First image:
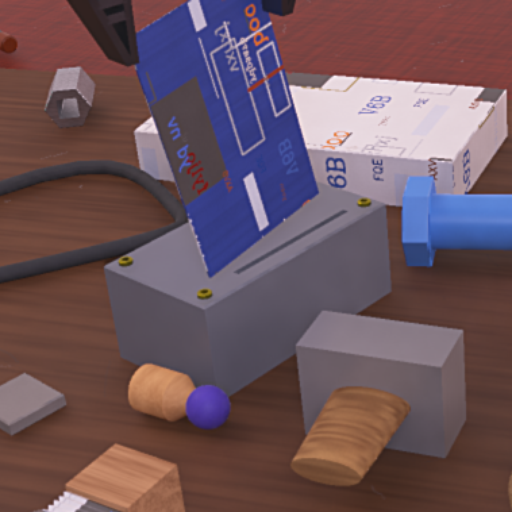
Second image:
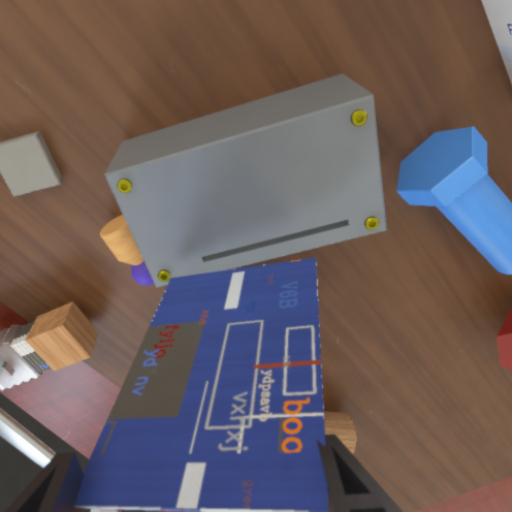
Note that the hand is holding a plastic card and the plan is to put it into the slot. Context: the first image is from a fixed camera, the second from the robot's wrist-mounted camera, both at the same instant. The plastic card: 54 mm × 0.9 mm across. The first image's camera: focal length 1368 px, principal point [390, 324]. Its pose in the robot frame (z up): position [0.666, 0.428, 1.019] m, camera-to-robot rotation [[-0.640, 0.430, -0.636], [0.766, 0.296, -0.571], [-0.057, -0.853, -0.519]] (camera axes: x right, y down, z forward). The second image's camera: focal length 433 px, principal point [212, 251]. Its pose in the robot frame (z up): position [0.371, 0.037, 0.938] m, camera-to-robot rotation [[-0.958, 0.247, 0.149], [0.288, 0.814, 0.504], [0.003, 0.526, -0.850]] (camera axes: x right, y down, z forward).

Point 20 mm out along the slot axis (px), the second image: [281, 271]
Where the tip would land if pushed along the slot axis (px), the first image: [268, 258]
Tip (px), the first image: [265, 234]
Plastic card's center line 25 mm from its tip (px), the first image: [245, 171]
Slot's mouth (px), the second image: [273, 241]

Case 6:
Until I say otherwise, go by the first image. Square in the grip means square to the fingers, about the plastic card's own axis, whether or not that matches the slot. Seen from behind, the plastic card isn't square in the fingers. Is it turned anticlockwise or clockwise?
anticlockwise

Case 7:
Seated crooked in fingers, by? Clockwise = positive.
-9°
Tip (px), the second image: [240, 268]

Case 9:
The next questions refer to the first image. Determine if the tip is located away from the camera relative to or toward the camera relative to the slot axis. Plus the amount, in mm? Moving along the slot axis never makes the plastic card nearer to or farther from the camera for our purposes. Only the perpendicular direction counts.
11.2 mm toward
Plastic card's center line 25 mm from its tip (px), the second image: [230, 312]

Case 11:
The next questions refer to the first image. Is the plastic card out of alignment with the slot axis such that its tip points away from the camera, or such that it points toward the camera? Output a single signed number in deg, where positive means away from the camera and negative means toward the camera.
4
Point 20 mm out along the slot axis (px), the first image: [287, 188]

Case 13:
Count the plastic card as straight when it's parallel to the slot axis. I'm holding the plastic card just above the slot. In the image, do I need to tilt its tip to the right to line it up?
No

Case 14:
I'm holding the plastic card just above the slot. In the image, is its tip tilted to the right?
Yes
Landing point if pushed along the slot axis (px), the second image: [238, 255]
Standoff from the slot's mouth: 9.2 mm
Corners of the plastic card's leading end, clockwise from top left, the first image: [211, 275], [314, 195], [316, 195], [213, 276]

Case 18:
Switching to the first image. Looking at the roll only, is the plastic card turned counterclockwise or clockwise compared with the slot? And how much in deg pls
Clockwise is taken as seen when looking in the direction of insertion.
1° clockwise
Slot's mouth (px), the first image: [292, 240]

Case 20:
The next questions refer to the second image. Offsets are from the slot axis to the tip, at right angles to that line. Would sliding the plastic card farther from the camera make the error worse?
Yes

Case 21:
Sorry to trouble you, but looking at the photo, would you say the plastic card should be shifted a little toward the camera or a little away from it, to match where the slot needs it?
toward
